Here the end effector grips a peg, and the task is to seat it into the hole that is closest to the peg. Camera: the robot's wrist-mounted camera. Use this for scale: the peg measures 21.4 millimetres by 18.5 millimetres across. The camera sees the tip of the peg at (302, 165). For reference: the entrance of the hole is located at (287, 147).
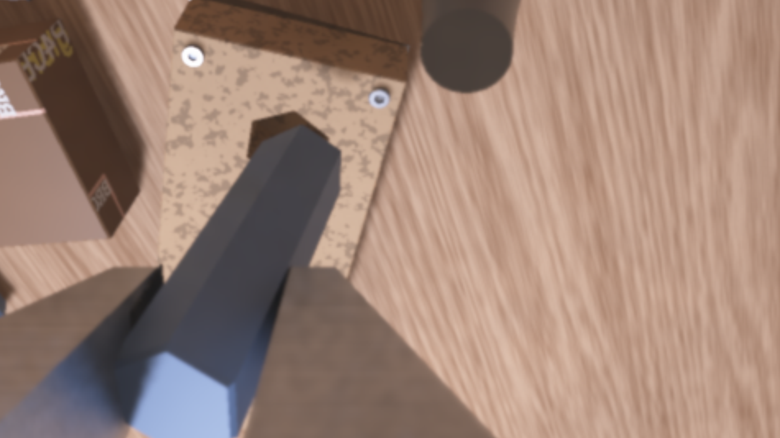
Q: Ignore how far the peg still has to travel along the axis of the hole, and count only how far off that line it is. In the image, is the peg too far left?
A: No

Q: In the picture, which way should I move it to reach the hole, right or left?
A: left

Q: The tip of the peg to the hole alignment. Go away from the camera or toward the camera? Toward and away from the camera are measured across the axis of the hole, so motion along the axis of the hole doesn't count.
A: Away

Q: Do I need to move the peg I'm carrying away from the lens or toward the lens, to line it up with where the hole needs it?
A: I need to move it away from the lens.

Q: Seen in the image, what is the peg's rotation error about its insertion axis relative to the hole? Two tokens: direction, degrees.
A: anticlockwise 11

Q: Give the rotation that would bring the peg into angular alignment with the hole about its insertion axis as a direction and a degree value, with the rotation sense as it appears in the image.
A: clockwise 11 deg

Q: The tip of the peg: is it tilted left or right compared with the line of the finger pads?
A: Right

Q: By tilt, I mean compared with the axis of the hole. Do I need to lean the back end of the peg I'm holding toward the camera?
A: No.

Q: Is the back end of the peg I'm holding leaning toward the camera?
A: Yes.
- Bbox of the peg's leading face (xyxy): [267, 128, 338, 200]
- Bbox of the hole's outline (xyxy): [246, 111, 328, 181]
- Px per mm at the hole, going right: 3.8
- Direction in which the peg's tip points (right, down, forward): [0.18, -0.49, 0.85]
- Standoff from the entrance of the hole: 23.9 mm
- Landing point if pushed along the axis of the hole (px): (313, 111)
